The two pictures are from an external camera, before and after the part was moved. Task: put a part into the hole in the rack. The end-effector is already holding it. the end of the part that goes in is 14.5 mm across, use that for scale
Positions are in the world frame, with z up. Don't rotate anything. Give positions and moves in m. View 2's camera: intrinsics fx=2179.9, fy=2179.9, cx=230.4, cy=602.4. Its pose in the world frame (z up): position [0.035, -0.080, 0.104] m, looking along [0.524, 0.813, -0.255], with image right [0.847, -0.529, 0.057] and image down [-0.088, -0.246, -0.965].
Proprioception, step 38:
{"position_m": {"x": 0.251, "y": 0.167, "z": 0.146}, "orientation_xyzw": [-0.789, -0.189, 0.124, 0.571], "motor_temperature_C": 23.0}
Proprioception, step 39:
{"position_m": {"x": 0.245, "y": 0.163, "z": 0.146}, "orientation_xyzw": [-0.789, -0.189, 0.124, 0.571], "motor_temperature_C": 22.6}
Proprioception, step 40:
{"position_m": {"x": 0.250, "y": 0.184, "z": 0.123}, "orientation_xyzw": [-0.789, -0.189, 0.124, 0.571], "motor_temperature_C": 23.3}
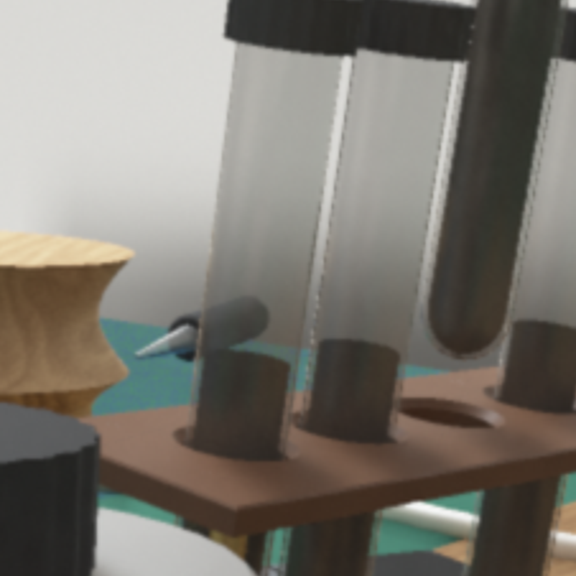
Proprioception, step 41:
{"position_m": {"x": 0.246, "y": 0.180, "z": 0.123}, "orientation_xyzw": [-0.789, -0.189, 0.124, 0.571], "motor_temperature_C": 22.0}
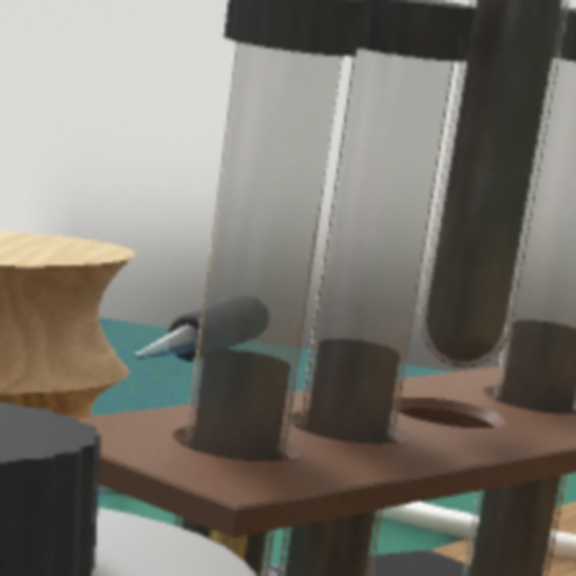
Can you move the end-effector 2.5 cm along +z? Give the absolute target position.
{"x": 0.246, "y": 0.180, "z": 0.148}
